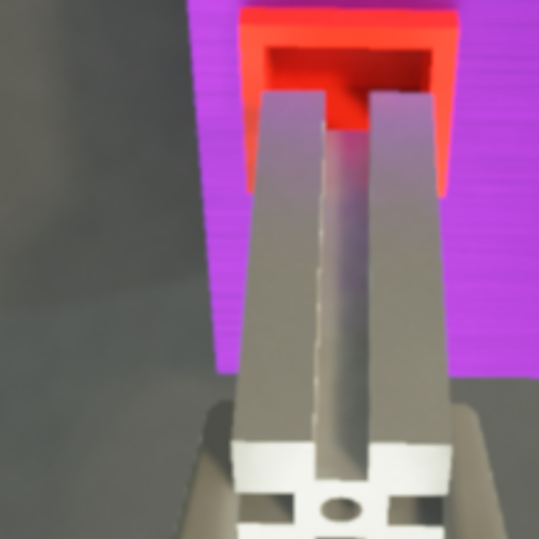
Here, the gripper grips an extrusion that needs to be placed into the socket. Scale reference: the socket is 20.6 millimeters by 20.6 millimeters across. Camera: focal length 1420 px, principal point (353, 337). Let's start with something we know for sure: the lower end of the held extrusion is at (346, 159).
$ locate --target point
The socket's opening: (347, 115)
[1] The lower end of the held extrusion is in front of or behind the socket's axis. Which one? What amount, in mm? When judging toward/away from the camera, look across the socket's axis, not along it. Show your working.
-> Tip at (346, 159), socket at (347, 115)
Gap along the axis ≈ 8.6 mm
Pushed straight in, it lands at (347, 115)
Its miss has a component of 0.0 px toward the viewer
Scale that way ≈ 6.39 px/mm
Offset = 0.0 / 6.39 = 0.0 mm
Answer: 0.0 mm
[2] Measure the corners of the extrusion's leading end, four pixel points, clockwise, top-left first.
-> (261, 90), (433, 93), (424, 221), (266, 219)
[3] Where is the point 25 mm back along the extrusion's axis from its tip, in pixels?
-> (344, 305)
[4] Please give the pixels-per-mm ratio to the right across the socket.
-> 8.0
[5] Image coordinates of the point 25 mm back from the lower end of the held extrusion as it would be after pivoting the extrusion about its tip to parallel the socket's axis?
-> (344, 305)
